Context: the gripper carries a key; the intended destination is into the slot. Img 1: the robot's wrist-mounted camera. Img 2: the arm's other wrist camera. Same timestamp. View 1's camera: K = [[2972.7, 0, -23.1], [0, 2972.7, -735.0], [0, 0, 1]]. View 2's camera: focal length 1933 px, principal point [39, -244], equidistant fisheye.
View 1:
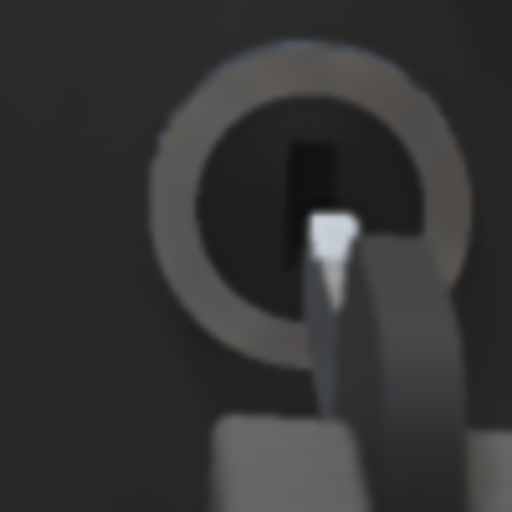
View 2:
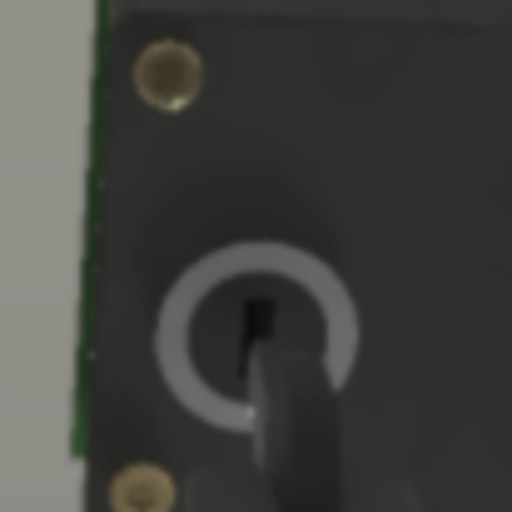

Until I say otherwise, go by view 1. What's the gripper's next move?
It's lined up and straight, so slide it straight in.
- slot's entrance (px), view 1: [310, 208]
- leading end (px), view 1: [325, 256]
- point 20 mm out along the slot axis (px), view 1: [339, 335]
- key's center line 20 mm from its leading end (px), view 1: [359, 398]
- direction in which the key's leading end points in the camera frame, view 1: [0.04, 0.00, 1.00]
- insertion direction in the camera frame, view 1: [0.04, 0.00, 1.00]
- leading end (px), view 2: [261, 369]
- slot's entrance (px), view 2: [257, 338]
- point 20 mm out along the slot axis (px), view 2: [273, 410]
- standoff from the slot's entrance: 8.7 mm
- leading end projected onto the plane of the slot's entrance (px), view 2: [254, 339]
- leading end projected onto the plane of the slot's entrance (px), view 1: [314, 205]
